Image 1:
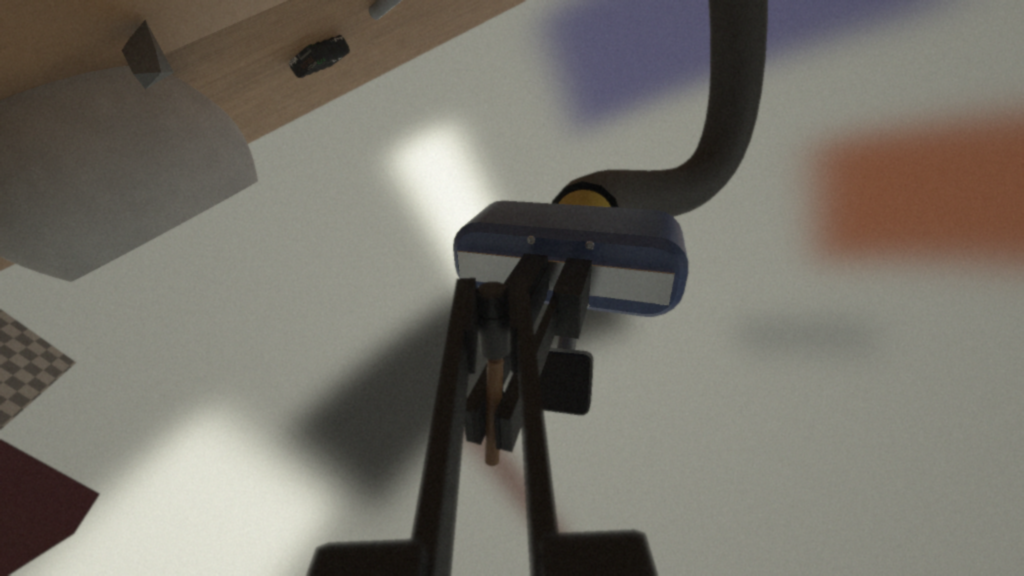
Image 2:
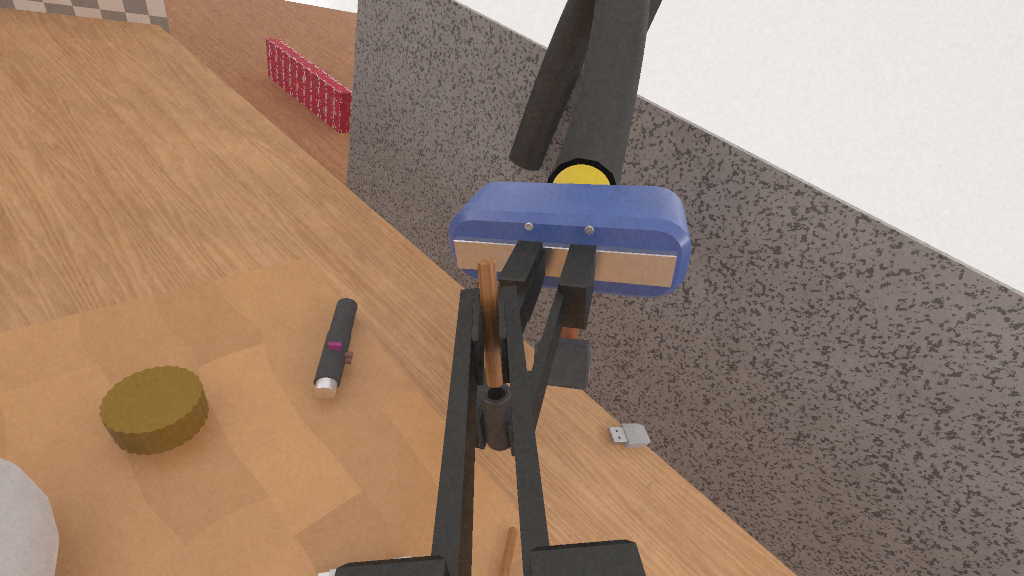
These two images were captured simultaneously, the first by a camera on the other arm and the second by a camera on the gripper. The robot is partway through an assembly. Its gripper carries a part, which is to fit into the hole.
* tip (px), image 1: (495, 358)
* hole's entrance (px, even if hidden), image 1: (495, 351)
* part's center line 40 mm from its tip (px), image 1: (492, 459)
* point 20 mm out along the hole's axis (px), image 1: (498, 395)
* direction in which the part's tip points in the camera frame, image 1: [0.04, -0.97, -0.26]
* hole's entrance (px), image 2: (496, 391)
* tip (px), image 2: (495, 384)
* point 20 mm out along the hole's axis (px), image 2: (491, 343)
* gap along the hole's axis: 3.0 mm
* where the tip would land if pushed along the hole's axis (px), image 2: (495, 391)
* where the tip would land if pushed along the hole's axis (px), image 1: (495, 351)
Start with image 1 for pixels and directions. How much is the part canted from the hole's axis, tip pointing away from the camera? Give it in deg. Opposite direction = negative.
13.5
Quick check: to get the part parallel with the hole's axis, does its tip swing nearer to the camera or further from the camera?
nearer
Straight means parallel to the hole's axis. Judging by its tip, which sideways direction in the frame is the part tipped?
Right
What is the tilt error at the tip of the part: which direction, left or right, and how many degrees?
Right, 4.7°
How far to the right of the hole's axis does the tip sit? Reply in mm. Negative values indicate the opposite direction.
-0.1
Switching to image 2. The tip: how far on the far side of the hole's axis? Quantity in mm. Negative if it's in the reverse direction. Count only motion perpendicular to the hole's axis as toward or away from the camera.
0.1
